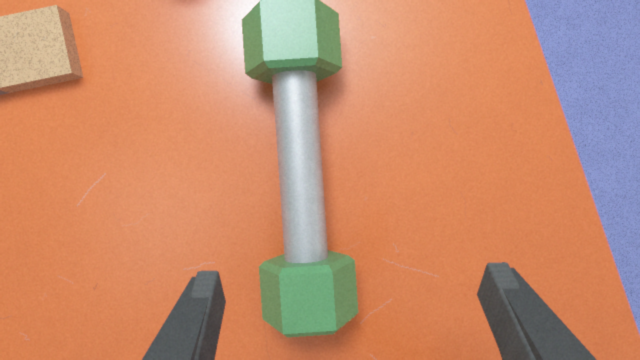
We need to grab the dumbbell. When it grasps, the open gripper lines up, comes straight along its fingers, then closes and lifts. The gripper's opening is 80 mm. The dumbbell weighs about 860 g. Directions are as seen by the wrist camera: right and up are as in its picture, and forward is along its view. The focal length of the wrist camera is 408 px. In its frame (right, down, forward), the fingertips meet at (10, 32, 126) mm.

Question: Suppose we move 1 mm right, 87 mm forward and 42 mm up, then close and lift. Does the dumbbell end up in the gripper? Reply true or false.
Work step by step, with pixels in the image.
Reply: Open fingertips: (264, 162) and (417, 158)
Their height above the table: 33 mm
Way in: clear.
The fingers overlap it by 7 mm from their tips.
They meet a corner or a slope.
That's too steep for friction to hold.
Answer: false

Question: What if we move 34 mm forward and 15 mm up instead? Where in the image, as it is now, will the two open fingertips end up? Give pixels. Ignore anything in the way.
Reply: (243, 224) and (447, 218)

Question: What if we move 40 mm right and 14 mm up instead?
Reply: (351, 240) and (608, 233)

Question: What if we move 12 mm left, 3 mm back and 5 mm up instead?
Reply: (181, 272) and (445, 265)

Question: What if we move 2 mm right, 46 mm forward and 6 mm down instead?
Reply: (253, 273) and (442, 267)

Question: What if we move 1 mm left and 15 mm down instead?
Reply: (221, 333) and (478, 326)

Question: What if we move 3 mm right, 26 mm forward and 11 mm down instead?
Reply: (246, 296) and (460, 290)

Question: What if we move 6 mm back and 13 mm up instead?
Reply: (217, 249) and (489, 241)
